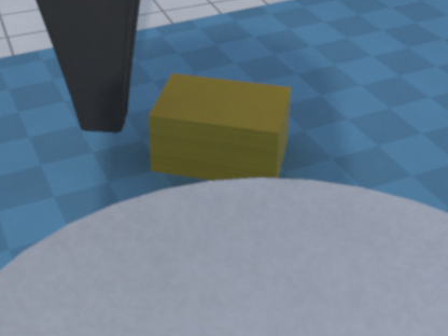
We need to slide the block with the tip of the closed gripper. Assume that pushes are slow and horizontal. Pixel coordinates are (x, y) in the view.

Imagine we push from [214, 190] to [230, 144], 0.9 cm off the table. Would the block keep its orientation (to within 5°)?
No
